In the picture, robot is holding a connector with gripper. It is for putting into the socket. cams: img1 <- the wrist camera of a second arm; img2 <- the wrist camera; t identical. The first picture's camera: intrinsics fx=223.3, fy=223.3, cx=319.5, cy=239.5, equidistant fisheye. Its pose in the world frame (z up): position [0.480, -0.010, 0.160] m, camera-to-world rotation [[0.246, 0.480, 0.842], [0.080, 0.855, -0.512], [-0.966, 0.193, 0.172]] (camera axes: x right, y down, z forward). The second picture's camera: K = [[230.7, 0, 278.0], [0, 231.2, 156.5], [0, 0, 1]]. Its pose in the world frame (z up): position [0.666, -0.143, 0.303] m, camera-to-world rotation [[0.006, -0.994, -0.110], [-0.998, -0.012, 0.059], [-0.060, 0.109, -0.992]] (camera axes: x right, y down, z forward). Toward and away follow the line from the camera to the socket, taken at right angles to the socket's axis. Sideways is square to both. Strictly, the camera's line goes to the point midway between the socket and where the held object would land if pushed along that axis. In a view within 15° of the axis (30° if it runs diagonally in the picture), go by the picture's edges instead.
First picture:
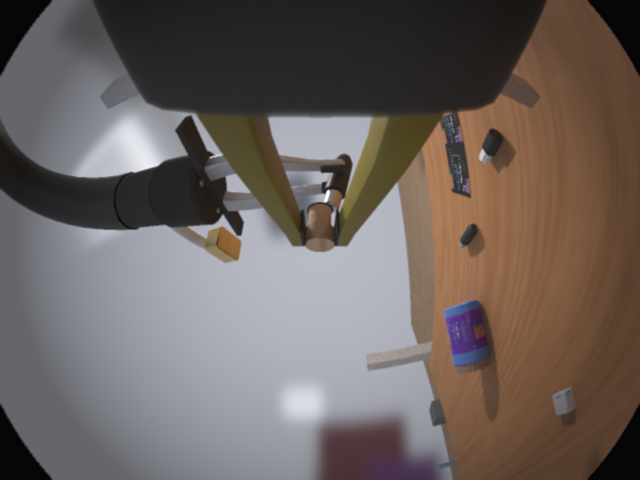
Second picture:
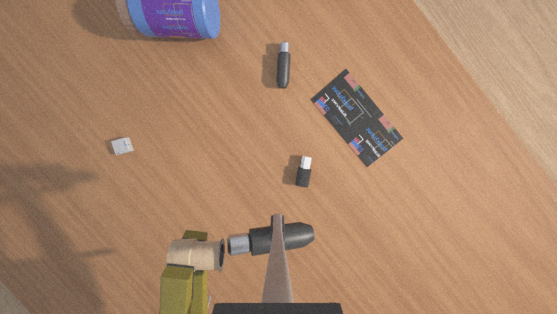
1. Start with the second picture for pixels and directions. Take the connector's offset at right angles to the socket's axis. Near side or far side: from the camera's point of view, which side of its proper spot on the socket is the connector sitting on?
Far side

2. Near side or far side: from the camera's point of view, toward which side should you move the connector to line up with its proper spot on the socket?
Near side

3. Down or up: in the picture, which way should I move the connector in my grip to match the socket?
down

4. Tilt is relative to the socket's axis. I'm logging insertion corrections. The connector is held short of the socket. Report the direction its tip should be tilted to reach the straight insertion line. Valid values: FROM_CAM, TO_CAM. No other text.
FROM_CAM

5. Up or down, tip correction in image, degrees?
Up 7.6°

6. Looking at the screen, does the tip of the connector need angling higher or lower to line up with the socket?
Higher
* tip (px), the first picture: [330, 208]
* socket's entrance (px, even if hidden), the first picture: [320, 210]
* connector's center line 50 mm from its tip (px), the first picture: [343, 161]
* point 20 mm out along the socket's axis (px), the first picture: [320, 189]
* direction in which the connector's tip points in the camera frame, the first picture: [-0.25, 0.86, -0.45]
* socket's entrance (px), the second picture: [221, 255]
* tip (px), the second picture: [227, 245]
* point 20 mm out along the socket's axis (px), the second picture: [257, 254]
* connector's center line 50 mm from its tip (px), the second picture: [305, 233]
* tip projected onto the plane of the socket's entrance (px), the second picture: [224, 245]
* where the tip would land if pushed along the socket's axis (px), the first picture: [330, 210]
